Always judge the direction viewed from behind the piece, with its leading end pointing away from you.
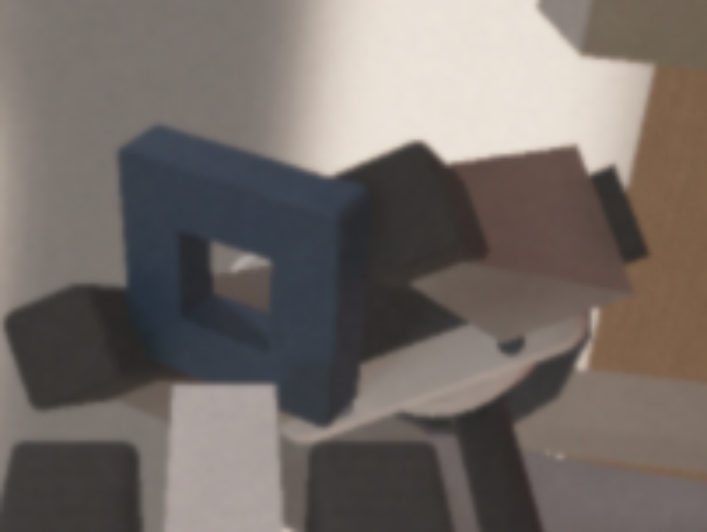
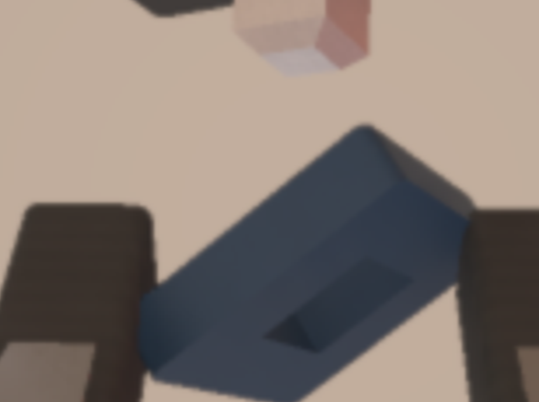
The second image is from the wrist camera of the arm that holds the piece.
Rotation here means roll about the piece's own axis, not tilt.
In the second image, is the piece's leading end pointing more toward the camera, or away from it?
away
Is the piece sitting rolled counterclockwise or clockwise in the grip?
counterclockwise
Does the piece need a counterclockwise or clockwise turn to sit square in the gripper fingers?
clockwise
